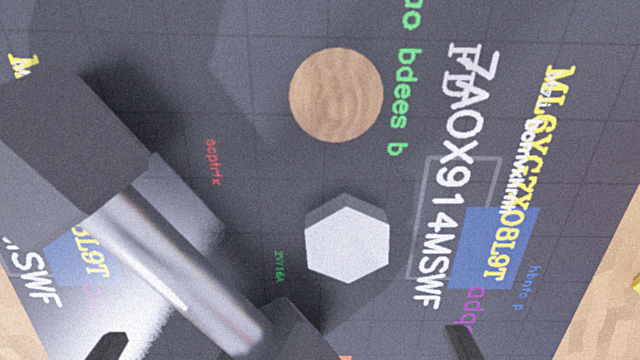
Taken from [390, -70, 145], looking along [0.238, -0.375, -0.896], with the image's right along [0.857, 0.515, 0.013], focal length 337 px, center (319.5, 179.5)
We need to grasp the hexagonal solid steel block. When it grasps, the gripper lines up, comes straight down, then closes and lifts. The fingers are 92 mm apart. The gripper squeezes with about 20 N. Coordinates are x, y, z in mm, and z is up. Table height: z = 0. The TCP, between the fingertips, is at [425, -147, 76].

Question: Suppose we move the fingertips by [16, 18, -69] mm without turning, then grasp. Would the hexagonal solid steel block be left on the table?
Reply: Yes

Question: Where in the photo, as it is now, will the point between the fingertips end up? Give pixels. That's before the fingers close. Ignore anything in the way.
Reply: [346, 195]

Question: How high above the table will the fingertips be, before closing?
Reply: 7 mm
